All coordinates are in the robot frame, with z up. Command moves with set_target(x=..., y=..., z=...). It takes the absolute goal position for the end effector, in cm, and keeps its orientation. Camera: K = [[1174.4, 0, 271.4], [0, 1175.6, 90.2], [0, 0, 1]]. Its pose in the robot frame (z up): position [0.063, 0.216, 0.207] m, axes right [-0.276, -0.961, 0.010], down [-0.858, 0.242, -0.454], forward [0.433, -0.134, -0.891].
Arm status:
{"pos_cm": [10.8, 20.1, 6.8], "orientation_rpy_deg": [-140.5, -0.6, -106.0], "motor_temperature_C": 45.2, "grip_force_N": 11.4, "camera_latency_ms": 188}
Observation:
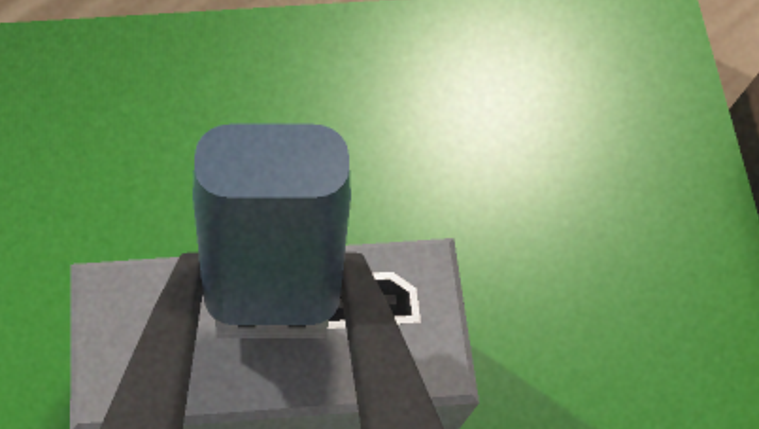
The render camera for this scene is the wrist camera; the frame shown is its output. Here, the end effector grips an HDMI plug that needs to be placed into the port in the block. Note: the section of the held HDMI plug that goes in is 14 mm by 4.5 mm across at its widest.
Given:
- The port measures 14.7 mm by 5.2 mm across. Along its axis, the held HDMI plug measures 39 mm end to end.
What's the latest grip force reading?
11.4 N
